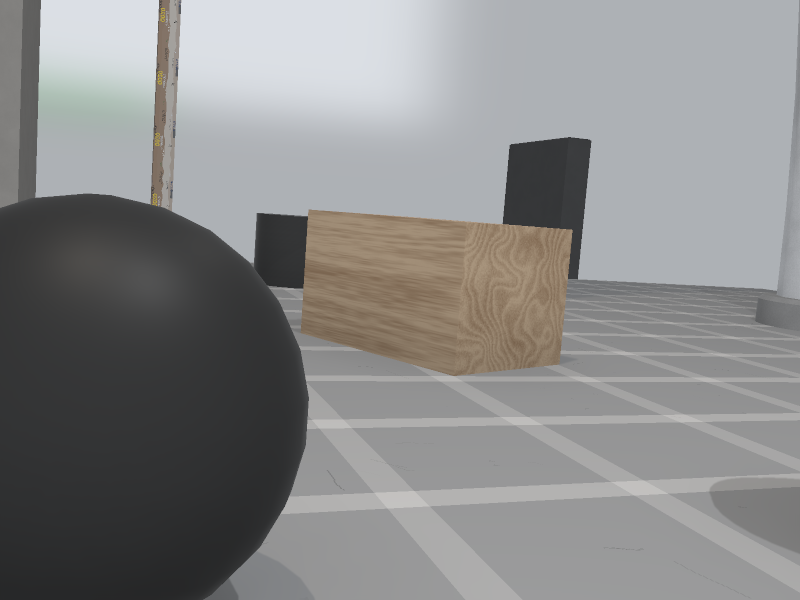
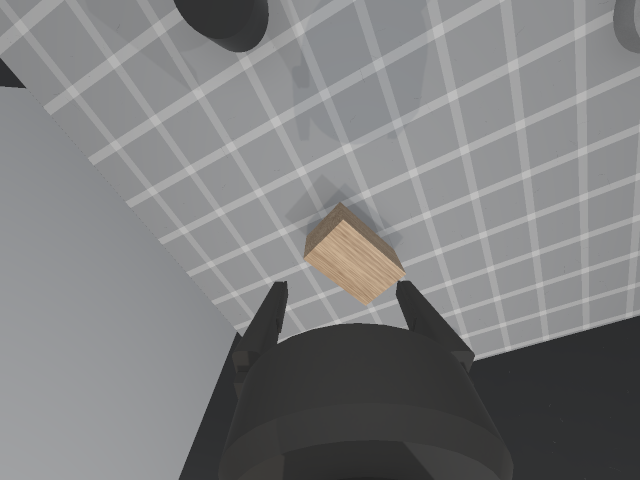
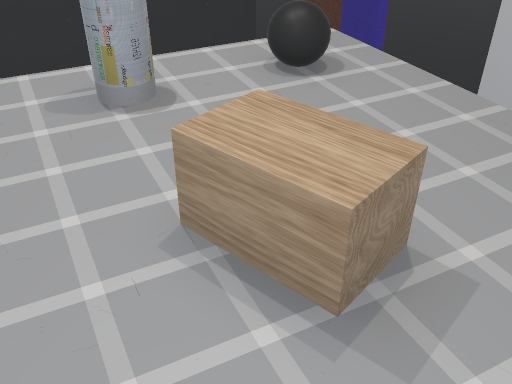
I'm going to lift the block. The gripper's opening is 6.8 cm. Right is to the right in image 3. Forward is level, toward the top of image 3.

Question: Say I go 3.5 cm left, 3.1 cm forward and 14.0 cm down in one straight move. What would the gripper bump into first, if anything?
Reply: The block
